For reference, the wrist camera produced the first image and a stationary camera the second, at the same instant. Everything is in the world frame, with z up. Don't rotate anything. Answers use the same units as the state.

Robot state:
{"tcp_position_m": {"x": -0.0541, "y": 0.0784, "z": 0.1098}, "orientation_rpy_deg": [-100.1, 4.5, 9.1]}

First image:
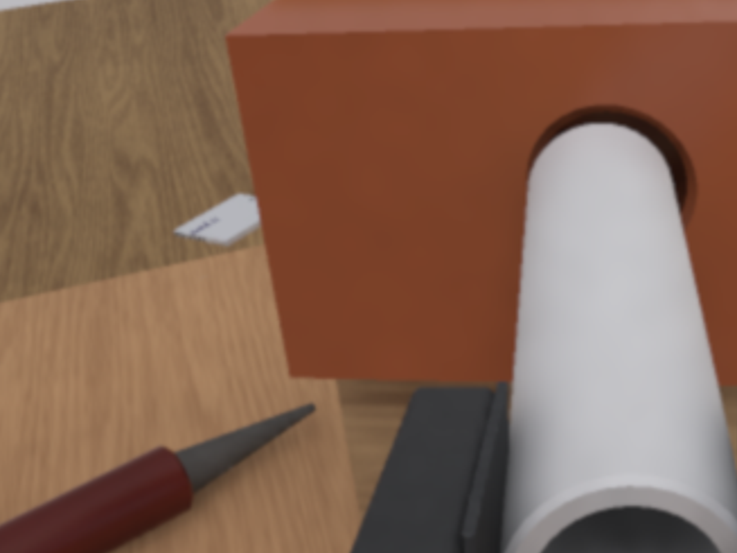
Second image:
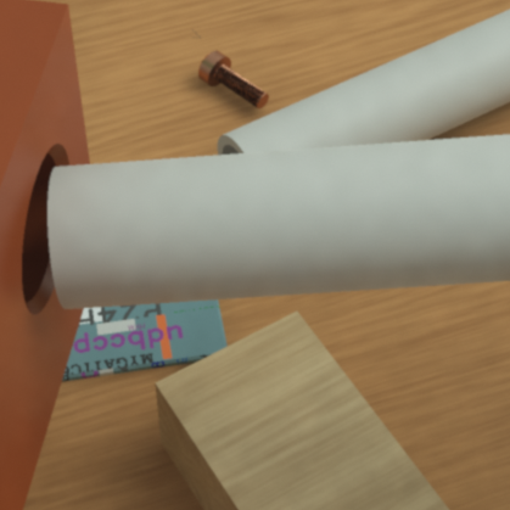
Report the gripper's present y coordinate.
0.0784 m
